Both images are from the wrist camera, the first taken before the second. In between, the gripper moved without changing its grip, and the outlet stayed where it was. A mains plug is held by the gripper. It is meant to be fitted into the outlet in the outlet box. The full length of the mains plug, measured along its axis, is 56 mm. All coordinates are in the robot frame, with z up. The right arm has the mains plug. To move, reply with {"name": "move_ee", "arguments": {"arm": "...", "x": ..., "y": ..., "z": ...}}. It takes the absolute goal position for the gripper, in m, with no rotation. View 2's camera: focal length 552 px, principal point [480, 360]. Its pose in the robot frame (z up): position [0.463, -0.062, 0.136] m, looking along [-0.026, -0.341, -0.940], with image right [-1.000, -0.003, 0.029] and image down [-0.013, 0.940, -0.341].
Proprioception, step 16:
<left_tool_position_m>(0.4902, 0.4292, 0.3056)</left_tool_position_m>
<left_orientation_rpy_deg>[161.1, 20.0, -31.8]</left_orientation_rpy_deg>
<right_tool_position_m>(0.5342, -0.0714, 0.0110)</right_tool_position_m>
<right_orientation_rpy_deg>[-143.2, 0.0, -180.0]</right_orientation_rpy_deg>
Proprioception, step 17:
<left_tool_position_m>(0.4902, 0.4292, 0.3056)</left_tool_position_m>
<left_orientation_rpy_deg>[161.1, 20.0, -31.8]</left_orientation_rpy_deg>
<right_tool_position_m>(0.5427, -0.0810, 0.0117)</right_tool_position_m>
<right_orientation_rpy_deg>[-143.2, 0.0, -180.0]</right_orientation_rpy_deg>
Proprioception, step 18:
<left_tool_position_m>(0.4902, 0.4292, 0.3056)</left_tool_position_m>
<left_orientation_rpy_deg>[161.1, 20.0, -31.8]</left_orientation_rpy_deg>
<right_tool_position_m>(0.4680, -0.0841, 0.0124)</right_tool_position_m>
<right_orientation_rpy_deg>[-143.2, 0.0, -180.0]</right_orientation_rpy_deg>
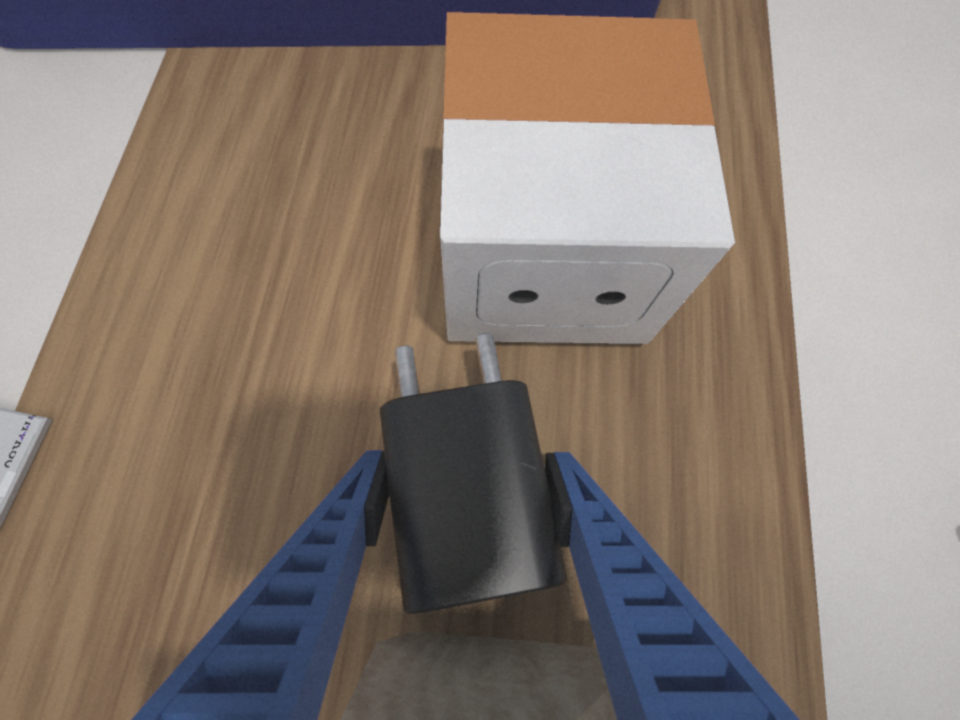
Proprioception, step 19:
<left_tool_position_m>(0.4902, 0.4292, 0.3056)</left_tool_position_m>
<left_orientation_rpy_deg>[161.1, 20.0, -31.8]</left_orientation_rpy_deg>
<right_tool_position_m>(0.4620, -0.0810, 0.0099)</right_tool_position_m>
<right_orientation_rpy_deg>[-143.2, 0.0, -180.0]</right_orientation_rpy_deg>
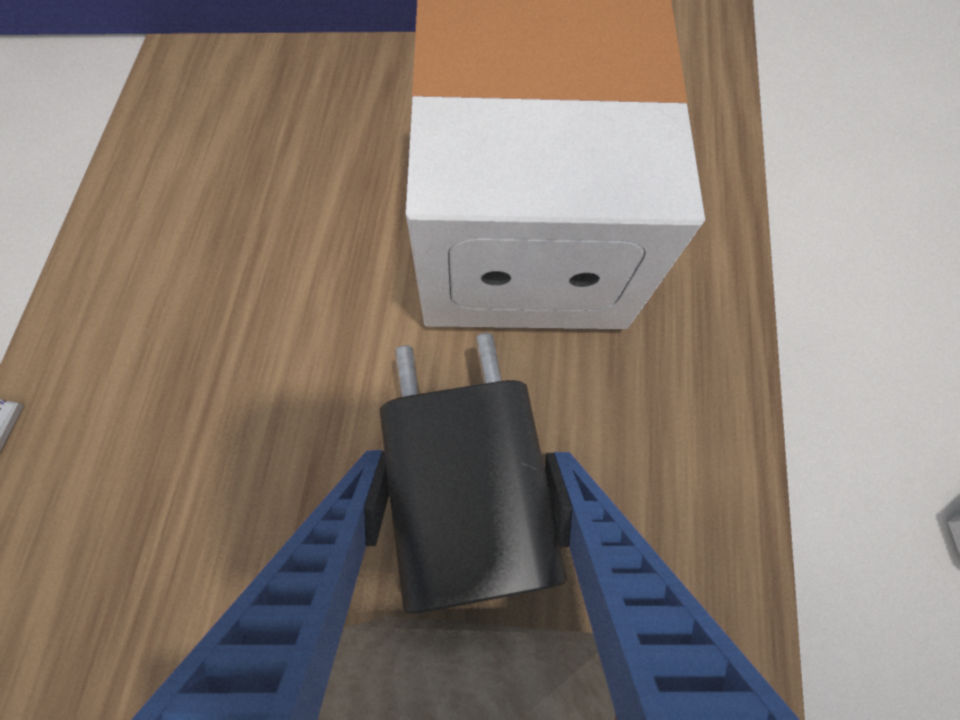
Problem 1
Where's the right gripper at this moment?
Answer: (0.4620, -0.0810, 0.0099)

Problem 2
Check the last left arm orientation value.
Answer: [161.1, 20.0, -31.8]
